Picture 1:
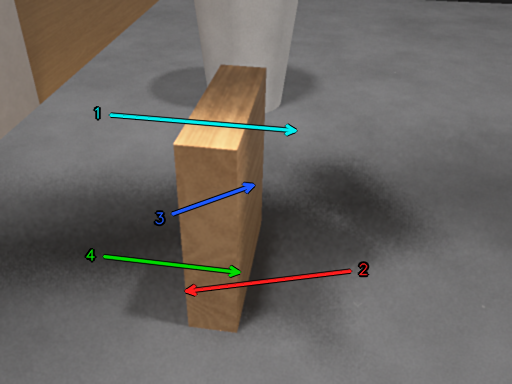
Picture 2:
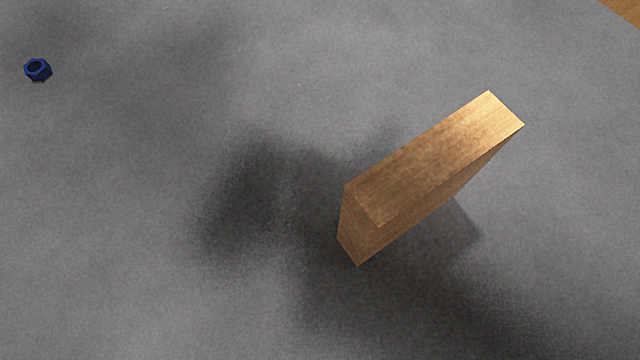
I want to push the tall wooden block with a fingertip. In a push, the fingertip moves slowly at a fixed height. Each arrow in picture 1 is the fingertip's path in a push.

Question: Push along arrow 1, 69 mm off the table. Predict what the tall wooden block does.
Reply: It starts to tip over.

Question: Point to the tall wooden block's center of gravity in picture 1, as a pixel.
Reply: [228, 193]
